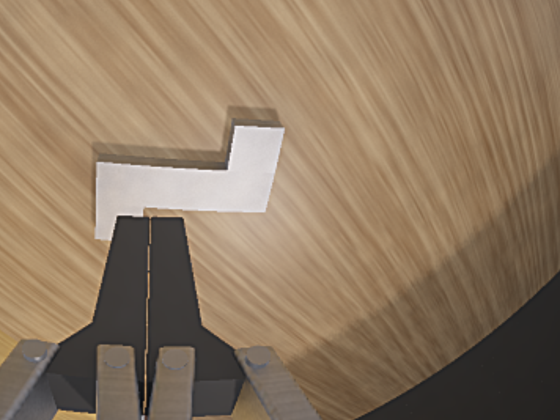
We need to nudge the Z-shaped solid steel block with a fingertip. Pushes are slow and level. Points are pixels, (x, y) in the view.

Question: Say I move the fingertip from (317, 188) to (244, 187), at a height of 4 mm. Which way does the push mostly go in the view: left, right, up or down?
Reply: left

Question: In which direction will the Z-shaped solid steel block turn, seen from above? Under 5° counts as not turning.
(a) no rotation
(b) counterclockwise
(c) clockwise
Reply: a
